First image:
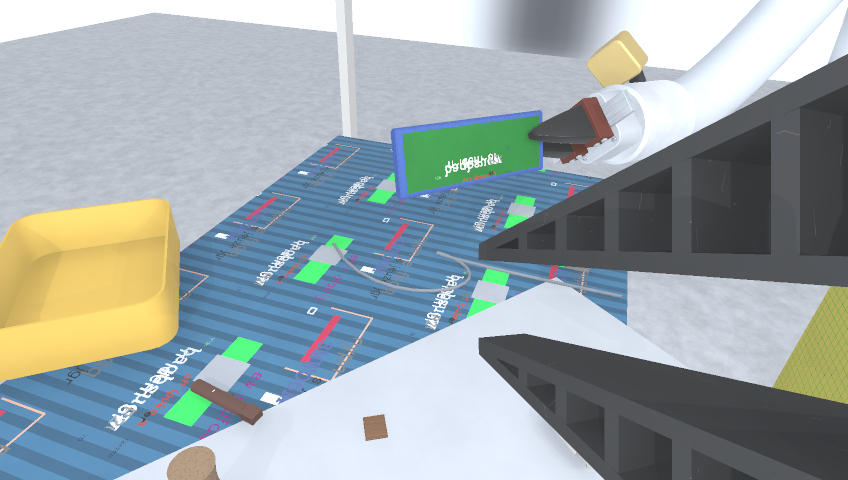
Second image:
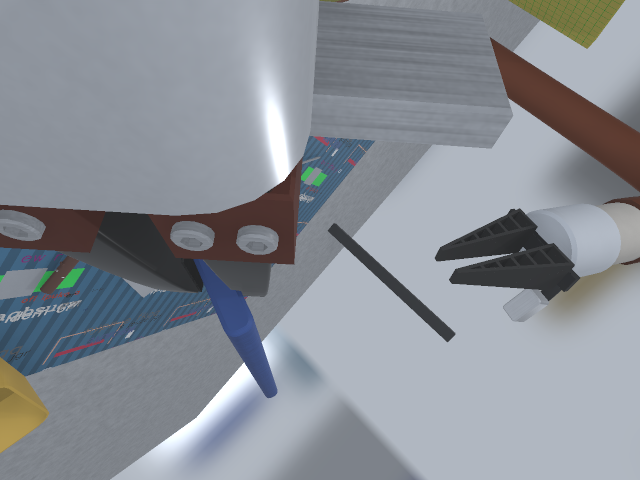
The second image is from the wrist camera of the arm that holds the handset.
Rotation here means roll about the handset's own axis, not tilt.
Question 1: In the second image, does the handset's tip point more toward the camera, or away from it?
Away
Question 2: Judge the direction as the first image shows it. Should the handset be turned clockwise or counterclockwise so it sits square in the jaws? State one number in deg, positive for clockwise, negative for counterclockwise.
-31.0
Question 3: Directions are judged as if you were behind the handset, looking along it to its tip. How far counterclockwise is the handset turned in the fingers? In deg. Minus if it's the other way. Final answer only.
31.0
